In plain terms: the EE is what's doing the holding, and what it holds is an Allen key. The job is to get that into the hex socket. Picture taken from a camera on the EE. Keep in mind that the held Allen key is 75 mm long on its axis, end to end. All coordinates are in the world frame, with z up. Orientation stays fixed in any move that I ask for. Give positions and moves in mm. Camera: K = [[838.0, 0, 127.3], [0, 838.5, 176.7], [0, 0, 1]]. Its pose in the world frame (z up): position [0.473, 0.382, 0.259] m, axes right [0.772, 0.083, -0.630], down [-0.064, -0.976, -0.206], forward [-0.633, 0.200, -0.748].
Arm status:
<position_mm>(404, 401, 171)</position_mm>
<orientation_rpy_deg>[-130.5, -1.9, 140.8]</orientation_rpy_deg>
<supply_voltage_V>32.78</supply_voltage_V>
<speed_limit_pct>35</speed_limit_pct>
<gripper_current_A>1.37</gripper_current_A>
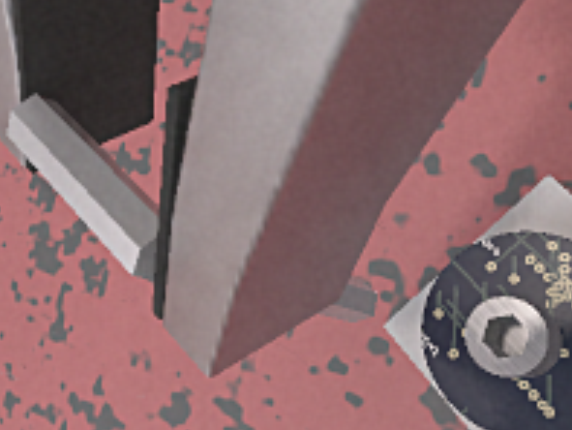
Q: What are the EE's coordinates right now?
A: (404, 401, 171)
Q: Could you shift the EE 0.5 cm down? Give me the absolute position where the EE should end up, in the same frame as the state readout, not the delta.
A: (404, 401, 166)
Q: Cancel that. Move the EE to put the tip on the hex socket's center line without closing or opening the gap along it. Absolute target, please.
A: (423, 397, 171)
